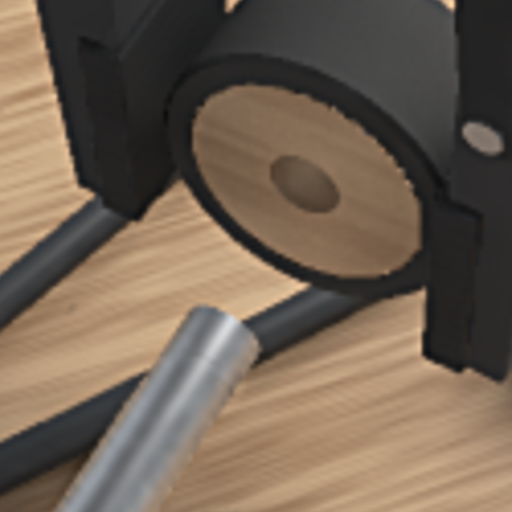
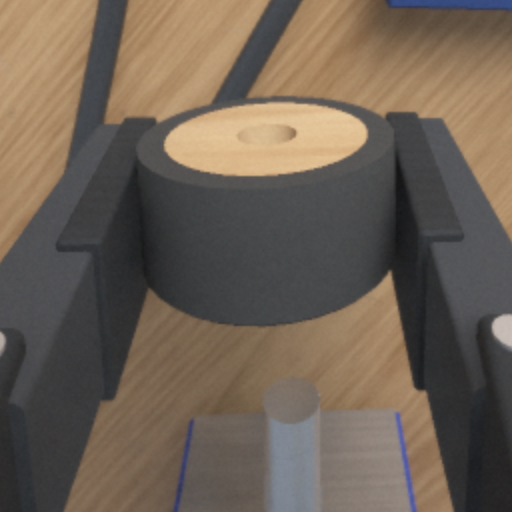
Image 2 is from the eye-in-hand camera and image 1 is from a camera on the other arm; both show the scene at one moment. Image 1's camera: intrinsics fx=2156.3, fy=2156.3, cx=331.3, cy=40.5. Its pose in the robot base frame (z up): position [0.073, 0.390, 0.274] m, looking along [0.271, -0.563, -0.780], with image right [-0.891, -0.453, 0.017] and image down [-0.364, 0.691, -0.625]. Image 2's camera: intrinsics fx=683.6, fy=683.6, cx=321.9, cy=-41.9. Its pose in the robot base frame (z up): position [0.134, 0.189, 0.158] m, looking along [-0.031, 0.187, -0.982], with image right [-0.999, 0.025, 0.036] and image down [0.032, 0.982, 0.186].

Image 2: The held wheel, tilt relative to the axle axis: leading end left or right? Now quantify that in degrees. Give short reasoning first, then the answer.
Leading end at [271, 250]
10 mm back along its center line: [269, 191]
If it were straight, that would be at [270, 194]
The difference has a component of 1.0 px left
At about 6.27 px/mm, that's 1.0 / 6.27 = 0.2 mm
Its back end leans asin(0.2 / 10) = 1° that way, so its leading end points right
=> right, 1 degree
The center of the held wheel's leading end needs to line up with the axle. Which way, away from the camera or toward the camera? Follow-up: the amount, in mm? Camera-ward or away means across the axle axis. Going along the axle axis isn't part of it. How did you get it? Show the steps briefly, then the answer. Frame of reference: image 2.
Image 2: leading end at [271, 250], axle at [291, 399]
Image 1: leading end at [304, 184], axle at [223, 332]
Let g be the gap along the axis, d the offset away from image 2's camera, and s the offset to the right in image 2
s ≈ -2.8 mm
In image 2 it looks 20.4 mm out along the axis: 0.73 g + 0.69 d + 0.01 s = 20.4
In image 1 it looks 20.3 mm out along the axis: 0.9 g - 0.42 d + 0.12 s = 20.3
Solving: g = 24.6 mm, d = 3.6 mm
=> toward, 3.6 mm
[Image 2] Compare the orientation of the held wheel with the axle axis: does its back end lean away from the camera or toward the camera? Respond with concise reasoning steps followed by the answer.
If it were straight, the held wheel would be seen about 56° from end-on
It's seen about 61° from end-on
Its back end leans 61 - 56 = 5° away from the camera, so its leading end points toward the camera
=> away
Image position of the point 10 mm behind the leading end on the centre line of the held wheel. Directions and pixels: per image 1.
[341, 130]
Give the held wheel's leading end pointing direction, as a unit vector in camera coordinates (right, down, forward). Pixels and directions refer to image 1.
[-0.45, 0.63, -0.63]
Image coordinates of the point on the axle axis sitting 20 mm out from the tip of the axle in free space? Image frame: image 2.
[289, 290]
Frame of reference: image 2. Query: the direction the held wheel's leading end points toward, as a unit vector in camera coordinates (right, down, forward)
[0.03, 0.99, 0.10]
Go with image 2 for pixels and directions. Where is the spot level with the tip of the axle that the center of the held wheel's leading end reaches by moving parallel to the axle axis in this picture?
[274, 382]
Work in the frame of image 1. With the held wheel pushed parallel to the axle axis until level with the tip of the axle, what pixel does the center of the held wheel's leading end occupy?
[202, 338]
